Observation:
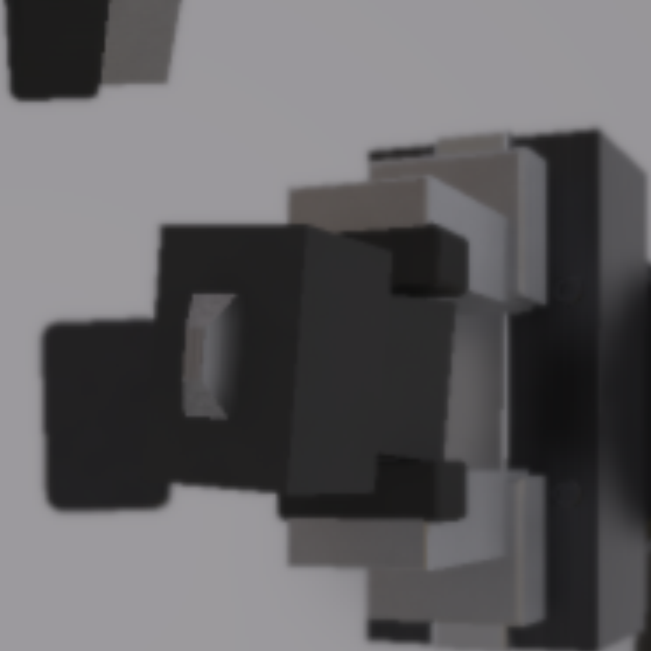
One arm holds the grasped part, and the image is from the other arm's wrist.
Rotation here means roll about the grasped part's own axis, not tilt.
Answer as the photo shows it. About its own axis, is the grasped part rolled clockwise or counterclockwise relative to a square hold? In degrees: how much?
Clockwise, 4 degrees
